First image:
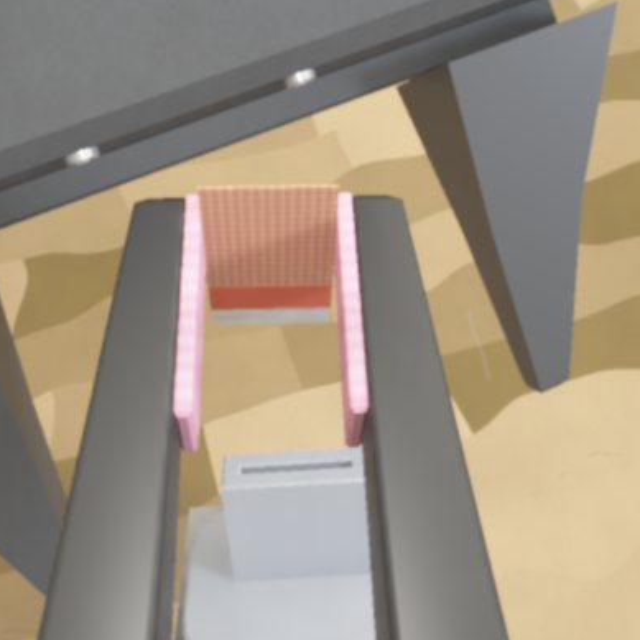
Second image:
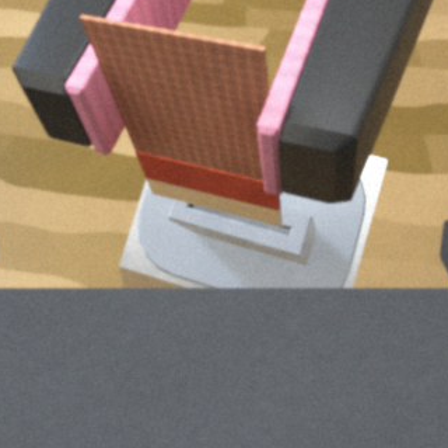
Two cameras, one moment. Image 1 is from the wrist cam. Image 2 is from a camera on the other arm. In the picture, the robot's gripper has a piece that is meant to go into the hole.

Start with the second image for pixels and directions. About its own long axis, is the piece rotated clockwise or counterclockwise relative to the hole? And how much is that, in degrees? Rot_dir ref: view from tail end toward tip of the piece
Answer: 0°
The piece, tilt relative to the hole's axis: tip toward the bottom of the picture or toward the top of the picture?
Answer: down
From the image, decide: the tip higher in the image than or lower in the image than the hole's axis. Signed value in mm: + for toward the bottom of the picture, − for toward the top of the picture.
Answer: 2.5
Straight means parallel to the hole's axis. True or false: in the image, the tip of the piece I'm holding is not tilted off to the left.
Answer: False
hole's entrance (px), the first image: [295, 466]
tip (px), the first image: [270, 321]
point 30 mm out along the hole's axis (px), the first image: [282, 321]
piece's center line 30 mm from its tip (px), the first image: [268, 195]
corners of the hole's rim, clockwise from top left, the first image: [240, 466], [351, 459], [351, 466], [239, 472]
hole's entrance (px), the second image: [238, 217]
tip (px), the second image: [215, 207]
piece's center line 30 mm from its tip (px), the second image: [172, 45]
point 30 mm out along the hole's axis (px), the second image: [204, 186]
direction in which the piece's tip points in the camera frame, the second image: [0.13, 0.52, 0.85]
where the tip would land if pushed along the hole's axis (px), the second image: [245, 231]
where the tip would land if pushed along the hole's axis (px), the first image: [284, 457]
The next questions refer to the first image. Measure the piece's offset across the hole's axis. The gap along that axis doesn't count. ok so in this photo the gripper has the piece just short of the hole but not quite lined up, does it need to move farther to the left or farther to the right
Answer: farther to the right
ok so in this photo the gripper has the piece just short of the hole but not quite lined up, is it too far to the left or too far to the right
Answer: too far to the left
